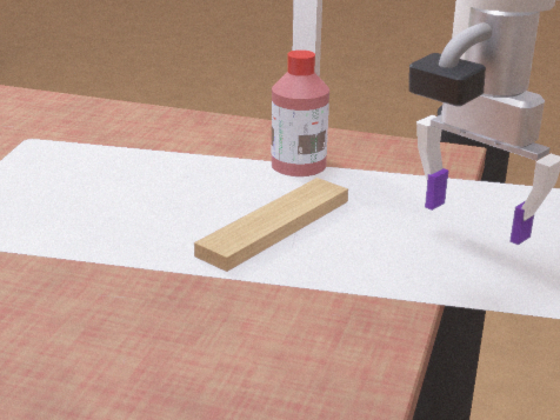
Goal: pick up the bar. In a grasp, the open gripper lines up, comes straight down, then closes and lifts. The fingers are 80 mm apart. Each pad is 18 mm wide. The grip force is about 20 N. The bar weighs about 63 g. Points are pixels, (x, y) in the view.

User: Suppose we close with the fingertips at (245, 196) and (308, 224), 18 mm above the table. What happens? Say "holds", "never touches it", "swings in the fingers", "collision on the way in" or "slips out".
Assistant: never touches it
